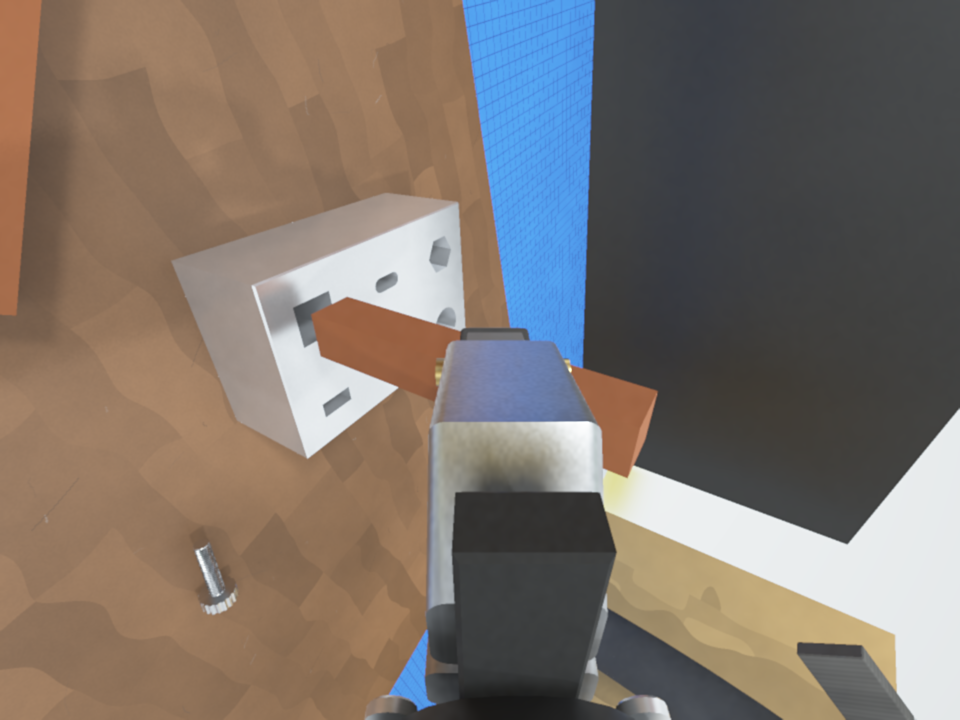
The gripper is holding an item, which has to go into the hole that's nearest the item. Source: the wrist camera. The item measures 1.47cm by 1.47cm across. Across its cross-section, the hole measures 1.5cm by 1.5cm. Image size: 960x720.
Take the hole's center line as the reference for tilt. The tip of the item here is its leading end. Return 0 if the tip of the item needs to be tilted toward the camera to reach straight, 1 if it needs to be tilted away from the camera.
1
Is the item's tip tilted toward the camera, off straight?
Yes.
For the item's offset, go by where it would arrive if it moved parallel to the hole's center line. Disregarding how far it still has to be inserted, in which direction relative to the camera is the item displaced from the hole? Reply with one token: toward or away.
toward
